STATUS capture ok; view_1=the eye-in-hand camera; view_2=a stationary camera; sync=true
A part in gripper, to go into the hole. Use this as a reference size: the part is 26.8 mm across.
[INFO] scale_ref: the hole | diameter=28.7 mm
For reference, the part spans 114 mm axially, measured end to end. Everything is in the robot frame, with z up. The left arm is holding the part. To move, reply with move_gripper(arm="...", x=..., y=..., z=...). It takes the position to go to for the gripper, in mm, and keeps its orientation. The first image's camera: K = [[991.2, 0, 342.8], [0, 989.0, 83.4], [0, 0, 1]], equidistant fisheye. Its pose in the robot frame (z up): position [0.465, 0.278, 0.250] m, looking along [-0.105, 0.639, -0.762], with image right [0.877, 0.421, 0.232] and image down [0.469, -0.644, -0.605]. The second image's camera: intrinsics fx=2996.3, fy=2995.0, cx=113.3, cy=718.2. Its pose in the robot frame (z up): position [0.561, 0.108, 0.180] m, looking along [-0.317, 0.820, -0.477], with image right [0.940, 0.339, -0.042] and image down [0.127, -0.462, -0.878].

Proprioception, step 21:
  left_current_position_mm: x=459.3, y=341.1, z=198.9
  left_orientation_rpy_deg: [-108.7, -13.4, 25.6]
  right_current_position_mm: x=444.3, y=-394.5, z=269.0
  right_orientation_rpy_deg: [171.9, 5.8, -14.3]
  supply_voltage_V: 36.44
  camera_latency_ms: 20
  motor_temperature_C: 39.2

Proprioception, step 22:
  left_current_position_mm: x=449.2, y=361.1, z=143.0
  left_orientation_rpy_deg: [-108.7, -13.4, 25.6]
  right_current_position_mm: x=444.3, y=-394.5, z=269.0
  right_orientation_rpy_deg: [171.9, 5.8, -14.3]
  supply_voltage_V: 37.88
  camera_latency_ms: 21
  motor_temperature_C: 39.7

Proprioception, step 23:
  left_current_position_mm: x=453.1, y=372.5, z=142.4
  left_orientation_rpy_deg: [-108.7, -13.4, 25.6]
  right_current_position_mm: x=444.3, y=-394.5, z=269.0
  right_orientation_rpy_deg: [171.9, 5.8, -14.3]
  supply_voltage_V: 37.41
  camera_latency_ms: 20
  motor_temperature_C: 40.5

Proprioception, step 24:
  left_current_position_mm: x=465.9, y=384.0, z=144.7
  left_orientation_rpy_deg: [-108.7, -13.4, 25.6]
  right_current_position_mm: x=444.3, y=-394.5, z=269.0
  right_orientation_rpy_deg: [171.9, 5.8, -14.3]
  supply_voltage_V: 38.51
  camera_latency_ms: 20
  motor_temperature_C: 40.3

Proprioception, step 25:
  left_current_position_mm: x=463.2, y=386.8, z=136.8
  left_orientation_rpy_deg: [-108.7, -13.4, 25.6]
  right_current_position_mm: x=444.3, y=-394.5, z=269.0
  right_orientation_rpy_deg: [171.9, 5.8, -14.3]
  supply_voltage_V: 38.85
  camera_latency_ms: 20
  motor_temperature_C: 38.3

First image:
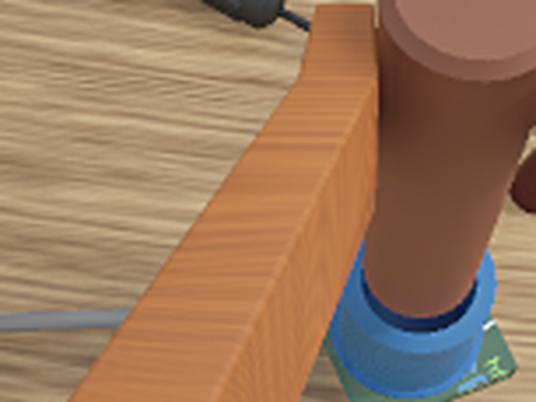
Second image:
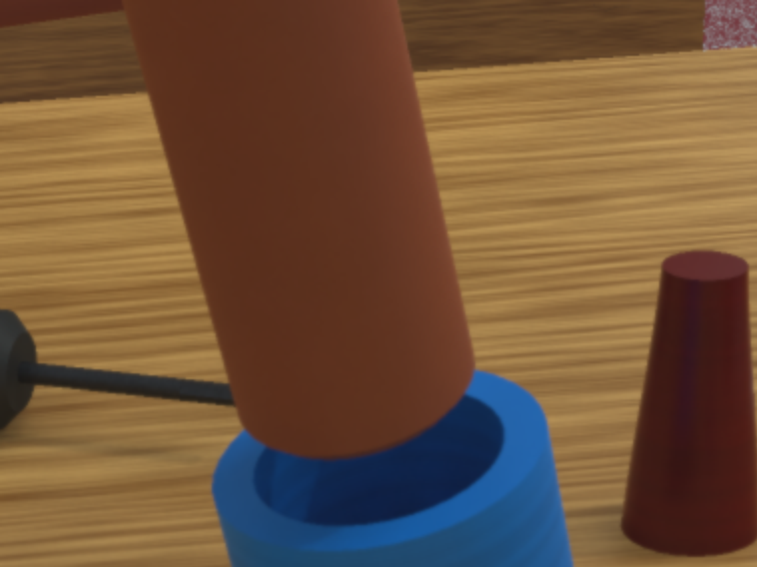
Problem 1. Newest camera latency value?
20 ms
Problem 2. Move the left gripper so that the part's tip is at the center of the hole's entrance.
move_gripper(arm="left", x=465.0, y=388.3, z=129.5)
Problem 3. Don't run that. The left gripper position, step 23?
x=453.1, y=372.5, z=142.4
